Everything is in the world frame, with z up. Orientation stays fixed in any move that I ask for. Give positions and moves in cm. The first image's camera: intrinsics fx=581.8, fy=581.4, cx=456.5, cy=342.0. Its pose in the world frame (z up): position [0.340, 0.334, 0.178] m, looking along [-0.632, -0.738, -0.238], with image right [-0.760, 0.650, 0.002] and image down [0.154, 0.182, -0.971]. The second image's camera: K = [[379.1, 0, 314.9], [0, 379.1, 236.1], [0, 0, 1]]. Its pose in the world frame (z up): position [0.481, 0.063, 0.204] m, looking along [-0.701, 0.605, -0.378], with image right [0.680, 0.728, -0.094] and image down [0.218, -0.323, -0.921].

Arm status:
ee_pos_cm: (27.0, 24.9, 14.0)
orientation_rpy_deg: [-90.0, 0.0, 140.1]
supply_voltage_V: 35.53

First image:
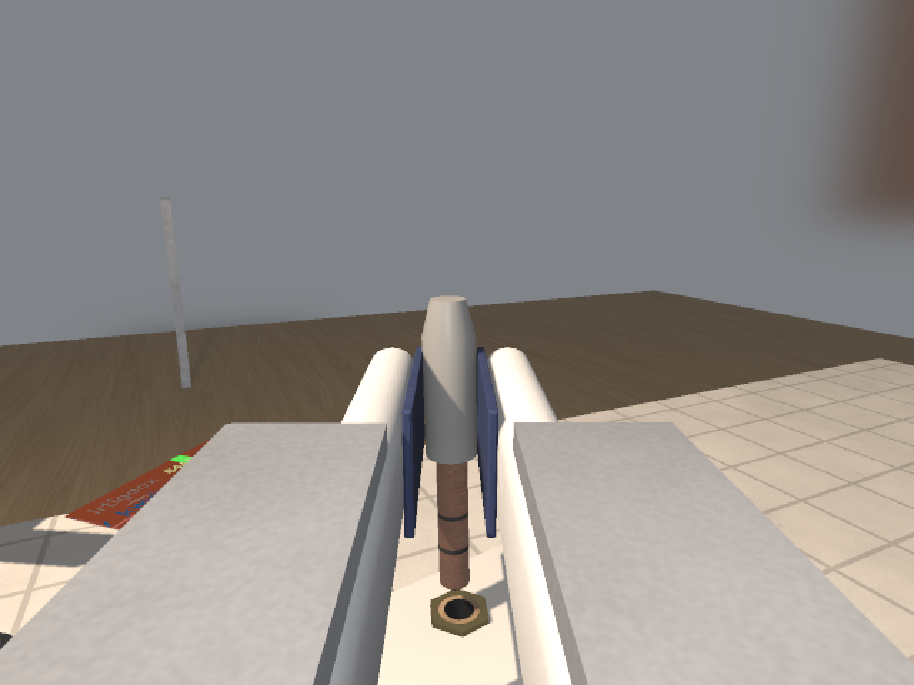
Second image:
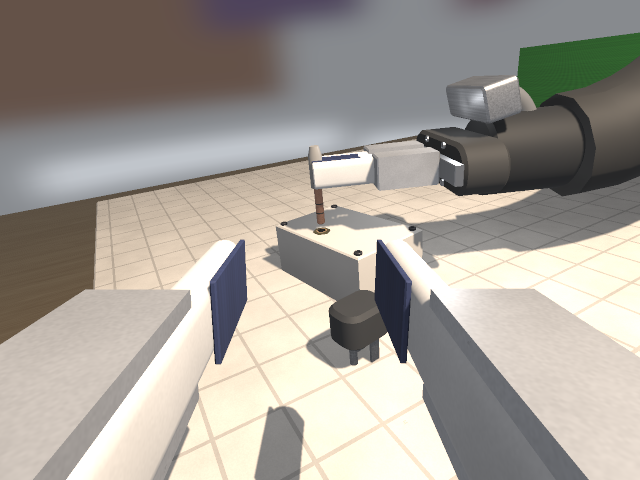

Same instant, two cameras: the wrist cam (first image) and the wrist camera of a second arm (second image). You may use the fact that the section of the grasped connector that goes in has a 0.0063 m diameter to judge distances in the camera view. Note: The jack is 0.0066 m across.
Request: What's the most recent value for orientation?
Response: [-90.0, 0.0, 140.1]
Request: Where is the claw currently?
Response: (27.0, 24.9, 14.0)
